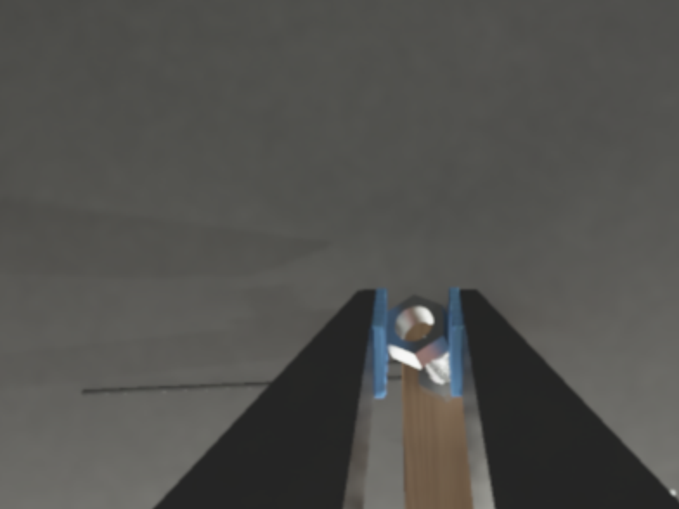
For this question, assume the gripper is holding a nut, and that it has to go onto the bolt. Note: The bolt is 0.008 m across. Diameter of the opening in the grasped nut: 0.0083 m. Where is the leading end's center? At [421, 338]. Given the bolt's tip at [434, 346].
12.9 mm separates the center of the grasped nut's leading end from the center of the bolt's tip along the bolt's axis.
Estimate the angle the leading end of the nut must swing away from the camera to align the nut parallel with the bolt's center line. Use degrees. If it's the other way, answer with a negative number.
10
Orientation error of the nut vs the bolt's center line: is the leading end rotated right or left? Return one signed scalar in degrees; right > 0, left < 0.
4
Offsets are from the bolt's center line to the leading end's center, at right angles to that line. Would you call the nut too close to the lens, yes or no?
Yes
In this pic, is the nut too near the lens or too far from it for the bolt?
Too near
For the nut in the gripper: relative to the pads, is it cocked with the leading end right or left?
Right
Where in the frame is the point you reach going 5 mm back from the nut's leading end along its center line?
[415, 327]
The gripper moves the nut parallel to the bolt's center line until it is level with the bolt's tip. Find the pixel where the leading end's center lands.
[428, 357]
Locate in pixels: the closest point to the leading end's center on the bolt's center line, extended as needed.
[428, 326]
